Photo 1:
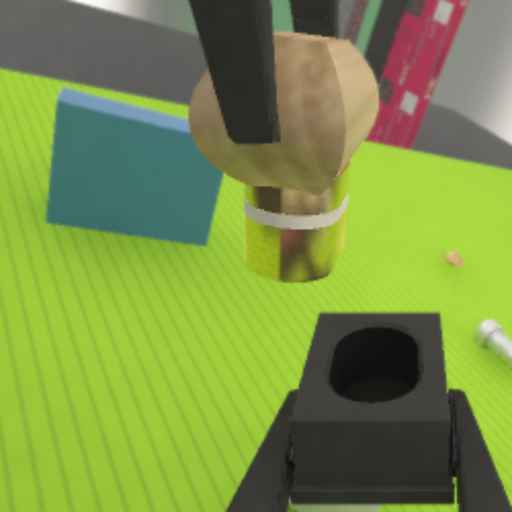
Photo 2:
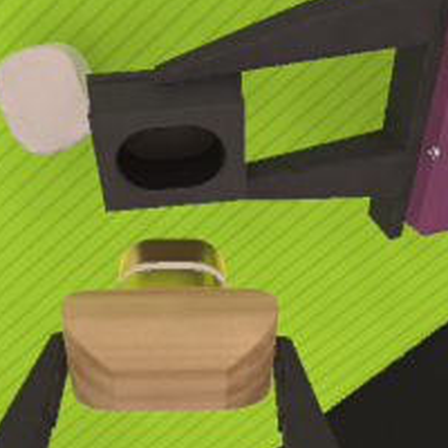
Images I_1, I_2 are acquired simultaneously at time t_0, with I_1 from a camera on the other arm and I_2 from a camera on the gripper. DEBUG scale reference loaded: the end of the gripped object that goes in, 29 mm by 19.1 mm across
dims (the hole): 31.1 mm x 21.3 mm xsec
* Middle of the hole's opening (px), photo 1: (375, 357)
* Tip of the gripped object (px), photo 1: (296, 256)
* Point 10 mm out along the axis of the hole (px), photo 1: (374, 323)
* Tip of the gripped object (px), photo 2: (172, 265)
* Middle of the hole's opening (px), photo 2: (171, 161)
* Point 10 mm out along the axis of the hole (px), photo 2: (173, 181)
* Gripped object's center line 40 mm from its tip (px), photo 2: (170, 373)
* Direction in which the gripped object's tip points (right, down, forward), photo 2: [-0.03, -0.53, 0.85]
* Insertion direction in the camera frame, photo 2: [-0.08, -0.63, 0.77]
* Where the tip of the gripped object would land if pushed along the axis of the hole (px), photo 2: (168, 207)
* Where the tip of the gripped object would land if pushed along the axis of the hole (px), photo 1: (307, 352)

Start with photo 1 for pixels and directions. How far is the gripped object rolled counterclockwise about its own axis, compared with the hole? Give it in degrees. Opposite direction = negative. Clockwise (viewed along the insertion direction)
-4

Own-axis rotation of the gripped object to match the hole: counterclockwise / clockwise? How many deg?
Counterclockwise, 4°

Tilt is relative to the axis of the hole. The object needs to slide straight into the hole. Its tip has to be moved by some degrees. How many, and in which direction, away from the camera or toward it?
2 degrees, away from the camera.

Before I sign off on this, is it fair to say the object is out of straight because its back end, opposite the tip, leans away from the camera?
Yes

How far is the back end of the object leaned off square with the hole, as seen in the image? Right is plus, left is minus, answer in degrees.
8°

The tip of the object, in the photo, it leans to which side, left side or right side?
left

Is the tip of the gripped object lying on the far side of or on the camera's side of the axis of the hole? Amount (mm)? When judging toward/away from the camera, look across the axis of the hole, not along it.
Far side, 4.7 mm

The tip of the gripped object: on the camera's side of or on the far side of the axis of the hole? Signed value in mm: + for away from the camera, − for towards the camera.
4.7

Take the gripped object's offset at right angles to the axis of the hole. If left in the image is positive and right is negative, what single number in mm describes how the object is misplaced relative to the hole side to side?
+16.4 mm

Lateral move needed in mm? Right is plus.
16.4 mm

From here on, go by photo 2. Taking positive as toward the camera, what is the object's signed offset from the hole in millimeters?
-17.0 mm

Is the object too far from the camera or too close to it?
Too far from the camera, by 17.0 mm.
